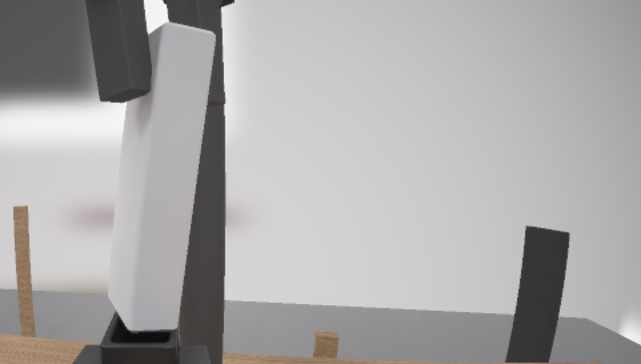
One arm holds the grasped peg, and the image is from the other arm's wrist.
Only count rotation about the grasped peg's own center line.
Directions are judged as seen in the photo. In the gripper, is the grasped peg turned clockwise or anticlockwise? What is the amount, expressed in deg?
30° clockwise

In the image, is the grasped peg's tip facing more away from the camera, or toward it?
Away

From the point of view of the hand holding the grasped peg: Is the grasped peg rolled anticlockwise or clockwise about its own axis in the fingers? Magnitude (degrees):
30° clockwise
